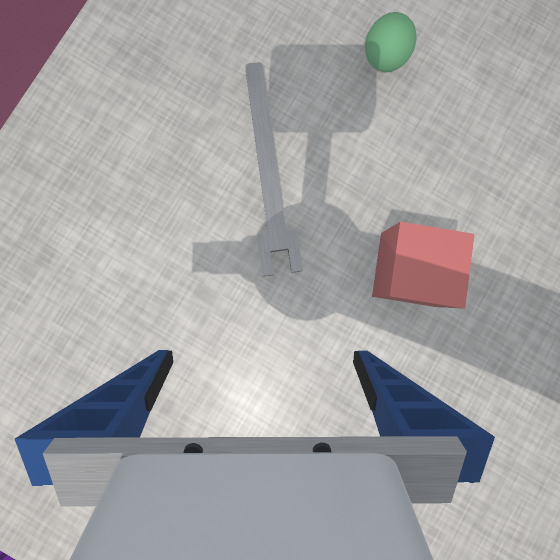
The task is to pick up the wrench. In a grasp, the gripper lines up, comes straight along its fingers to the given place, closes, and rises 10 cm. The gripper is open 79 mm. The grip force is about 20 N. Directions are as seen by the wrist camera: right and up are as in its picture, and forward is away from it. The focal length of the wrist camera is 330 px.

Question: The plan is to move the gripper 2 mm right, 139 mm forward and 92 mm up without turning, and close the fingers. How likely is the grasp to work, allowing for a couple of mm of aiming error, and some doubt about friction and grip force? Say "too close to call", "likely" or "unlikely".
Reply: too close to call

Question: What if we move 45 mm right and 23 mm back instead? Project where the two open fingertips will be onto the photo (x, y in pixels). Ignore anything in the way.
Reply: (274, 370) and (487, 370)

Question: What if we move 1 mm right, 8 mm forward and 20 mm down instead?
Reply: (180, 396) and (351, 396)

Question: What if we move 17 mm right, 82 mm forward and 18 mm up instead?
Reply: (236, 302) and (351, 302)

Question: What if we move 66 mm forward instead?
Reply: (206, 332) and (330, 332)

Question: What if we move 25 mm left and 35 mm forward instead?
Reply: (147, 341) and (293, 341)

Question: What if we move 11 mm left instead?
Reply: (146, 356) and (327, 356)

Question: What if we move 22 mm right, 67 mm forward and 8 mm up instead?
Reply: (241, 319) and (364, 320)

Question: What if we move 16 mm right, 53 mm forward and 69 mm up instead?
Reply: (229, 220) and (360, 221)
